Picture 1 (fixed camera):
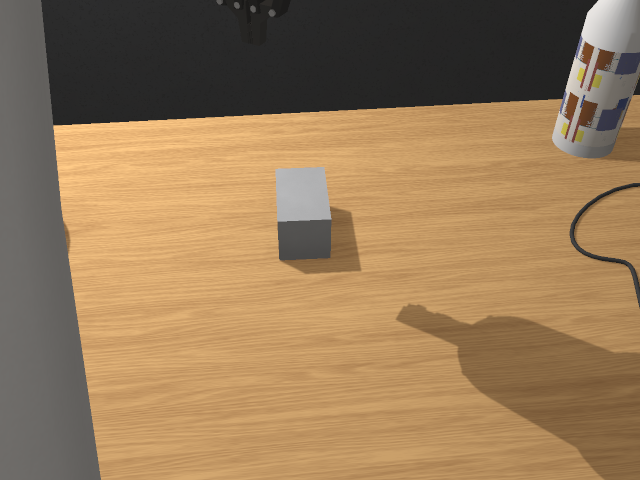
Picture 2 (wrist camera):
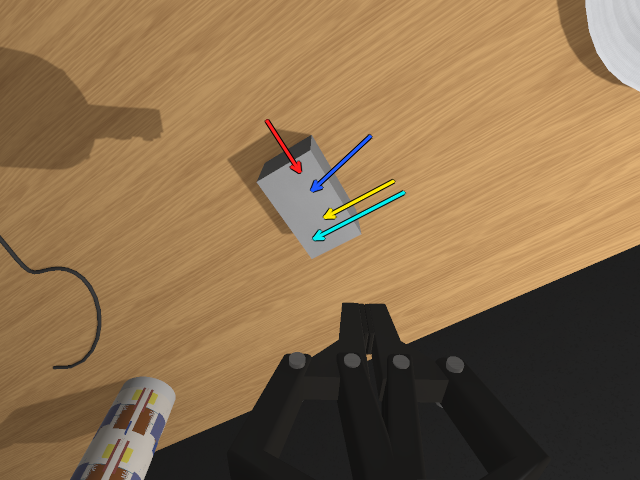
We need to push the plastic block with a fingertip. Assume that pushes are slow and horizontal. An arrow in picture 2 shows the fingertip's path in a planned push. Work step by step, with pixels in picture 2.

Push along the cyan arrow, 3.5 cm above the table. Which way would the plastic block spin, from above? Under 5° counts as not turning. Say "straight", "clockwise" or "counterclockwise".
Center of mass: (311, 197)
Path: (403, 192) to (314, 238)
Looking along the push, its line passes 2.9 cm left of the center of mass.
Pushing on the left turns it clockwise.
Answer: clockwise
